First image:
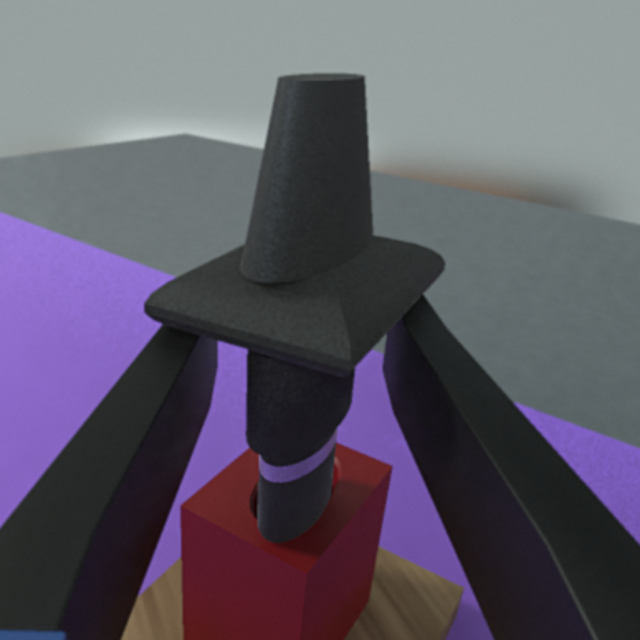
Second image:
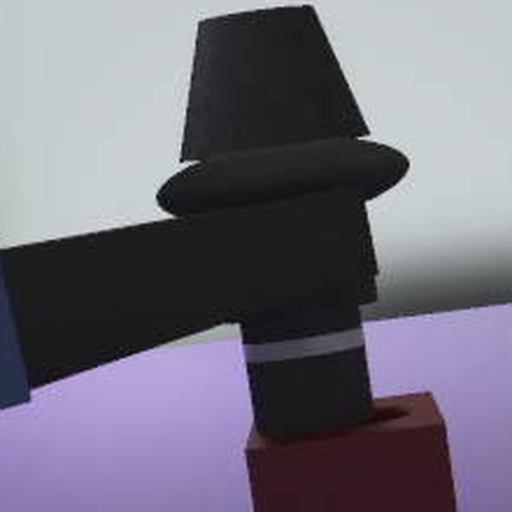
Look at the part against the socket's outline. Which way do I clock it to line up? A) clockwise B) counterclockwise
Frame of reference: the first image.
A
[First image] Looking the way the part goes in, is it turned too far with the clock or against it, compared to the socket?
Against it
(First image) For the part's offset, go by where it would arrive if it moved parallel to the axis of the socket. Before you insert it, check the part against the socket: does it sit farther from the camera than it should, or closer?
Closer
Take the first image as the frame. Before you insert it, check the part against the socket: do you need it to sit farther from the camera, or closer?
Farther
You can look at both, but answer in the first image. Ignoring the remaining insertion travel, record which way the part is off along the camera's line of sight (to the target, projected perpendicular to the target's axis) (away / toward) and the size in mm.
Toward, 8.5 mm
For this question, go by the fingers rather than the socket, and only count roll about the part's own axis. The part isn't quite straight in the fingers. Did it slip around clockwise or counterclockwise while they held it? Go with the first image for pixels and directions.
It slipped around clockwise, 28 degrees.
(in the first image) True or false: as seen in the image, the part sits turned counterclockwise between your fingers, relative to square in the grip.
False
